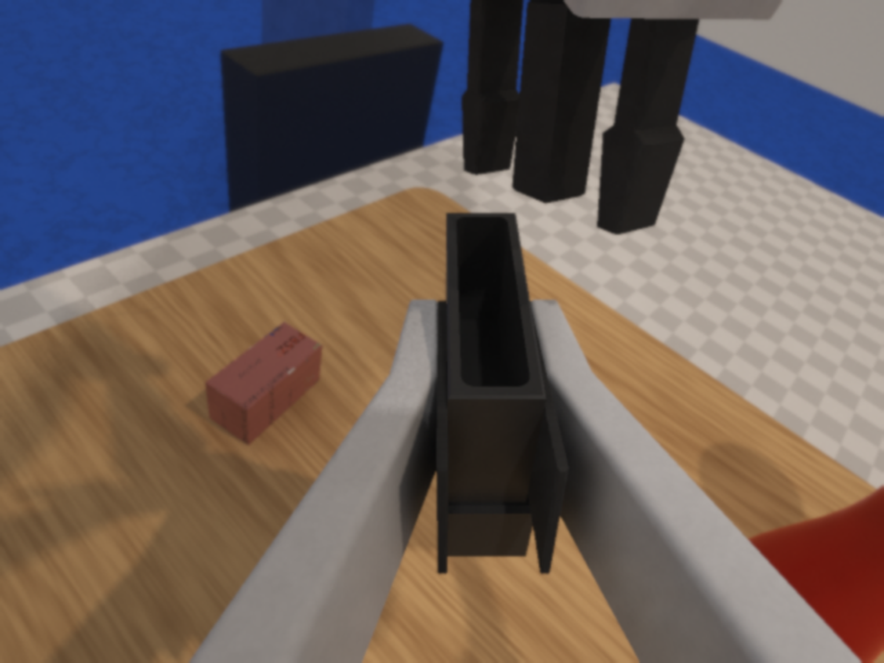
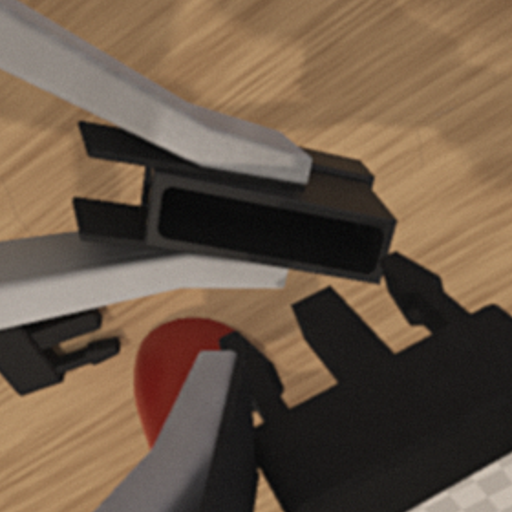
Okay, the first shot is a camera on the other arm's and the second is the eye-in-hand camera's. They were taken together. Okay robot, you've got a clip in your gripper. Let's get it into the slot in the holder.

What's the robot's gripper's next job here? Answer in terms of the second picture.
Tilt the clip's tail end 11.2 deg left and 8.4 deg to the near side, pivoting on its leading end. Twist it 32.5 deg clockwise, as seen from its tail end. Move the clip 2 mm left and 11 mm to the near side. Then guide it straight in.
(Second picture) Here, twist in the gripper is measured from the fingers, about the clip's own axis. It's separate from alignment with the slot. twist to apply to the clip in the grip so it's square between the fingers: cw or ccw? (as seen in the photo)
cw
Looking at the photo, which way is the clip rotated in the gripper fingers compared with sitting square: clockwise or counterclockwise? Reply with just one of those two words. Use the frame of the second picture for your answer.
counterclockwise
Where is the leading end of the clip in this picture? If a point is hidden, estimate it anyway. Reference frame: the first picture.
[547, 194]
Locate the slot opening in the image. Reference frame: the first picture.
[487, 288]
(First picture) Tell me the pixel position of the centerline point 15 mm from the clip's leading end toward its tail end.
[560, 83]
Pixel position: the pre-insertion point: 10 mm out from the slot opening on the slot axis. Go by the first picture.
[491, 233]
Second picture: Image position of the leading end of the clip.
[315, 311]
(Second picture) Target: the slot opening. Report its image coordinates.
[274, 232]
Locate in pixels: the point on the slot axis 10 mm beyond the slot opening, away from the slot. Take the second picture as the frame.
[281, 252]
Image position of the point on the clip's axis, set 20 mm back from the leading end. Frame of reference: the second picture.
[366, 370]
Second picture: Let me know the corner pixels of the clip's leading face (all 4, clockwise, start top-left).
[216, 339], [397, 249], [407, 286], [233, 374]
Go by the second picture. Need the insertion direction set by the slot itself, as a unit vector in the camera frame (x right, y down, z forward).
[-0.21, -0.50, 0.84]
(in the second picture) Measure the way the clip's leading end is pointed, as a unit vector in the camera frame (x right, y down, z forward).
[-0.43, -0.53, 0.74]
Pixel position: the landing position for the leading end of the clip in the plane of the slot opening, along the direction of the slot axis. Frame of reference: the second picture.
[305, 285]
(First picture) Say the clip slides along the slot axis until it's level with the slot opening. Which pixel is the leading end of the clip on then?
[538, 258]
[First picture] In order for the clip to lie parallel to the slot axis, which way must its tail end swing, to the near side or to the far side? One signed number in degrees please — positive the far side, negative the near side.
-13.9
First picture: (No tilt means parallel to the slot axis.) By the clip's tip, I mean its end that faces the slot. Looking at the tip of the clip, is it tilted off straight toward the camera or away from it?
Toward
